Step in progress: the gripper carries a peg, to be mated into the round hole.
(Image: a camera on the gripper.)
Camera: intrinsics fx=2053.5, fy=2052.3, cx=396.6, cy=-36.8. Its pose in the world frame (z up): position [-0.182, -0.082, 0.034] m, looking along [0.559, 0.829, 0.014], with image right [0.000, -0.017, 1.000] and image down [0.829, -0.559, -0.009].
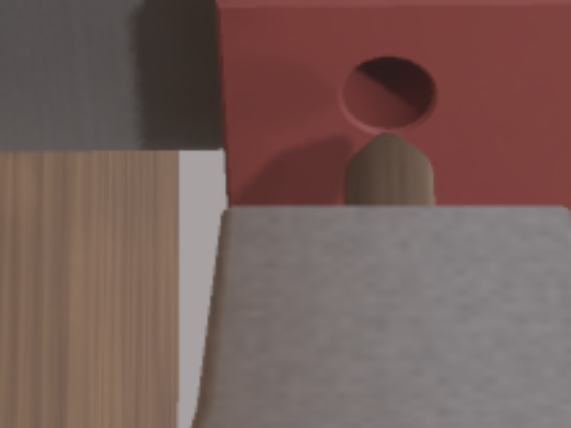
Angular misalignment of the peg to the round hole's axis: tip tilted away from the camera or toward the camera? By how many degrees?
0°

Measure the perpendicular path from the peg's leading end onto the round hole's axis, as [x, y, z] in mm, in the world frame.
[-0.2, 0.0, 0.1]

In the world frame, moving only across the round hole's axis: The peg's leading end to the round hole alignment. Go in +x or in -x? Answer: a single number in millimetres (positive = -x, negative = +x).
0

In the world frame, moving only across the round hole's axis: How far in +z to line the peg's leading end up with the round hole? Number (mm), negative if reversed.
0

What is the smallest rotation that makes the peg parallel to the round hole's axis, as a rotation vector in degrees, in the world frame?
[0, 0, 0]

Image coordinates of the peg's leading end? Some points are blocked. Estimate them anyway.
(388, 142)

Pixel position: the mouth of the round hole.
(387, 96)

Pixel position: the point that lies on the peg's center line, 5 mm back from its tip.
(389, 184)

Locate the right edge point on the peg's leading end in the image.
(402, 142)

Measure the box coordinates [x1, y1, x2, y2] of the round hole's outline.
[343, 60, 432, 131]

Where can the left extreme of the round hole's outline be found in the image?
(342, 97)

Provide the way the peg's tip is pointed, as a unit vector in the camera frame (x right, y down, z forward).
[-0.02, -0.55, 0.84]

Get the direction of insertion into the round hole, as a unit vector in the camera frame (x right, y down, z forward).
[-0.02, -0.55, 0.84]

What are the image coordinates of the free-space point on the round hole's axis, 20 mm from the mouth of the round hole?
(391, 268)

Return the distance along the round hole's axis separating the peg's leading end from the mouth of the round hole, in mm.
6 mm

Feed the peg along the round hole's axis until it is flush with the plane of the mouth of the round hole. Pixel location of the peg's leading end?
(387, 98)

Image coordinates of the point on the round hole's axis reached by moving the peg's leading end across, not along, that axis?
(388, 140)

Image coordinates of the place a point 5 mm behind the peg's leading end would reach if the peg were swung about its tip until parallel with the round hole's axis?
(388, 184)
